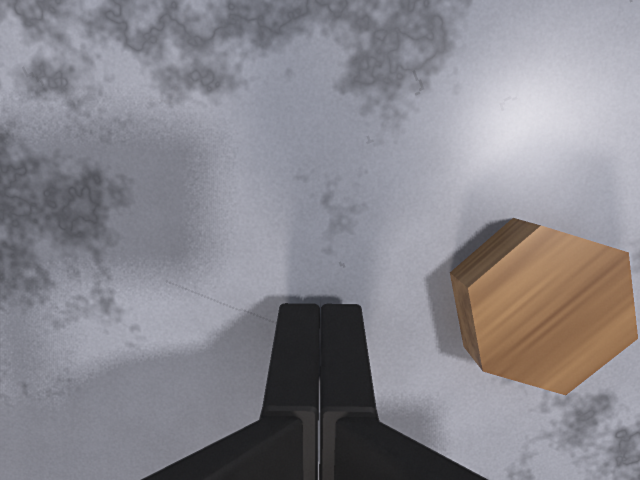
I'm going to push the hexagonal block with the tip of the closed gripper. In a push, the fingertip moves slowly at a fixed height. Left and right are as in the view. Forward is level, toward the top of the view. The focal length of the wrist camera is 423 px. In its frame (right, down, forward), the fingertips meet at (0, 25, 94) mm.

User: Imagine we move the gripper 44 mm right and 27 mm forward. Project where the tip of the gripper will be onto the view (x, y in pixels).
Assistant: (528, 231)

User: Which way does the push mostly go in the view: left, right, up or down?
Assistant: right

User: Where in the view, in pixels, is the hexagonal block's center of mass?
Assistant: (538, 303)

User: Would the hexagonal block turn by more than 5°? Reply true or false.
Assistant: true

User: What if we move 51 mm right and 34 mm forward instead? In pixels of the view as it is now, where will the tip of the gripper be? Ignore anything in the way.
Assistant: (564, 200)

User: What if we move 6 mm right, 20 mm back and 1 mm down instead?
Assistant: (346, 433)
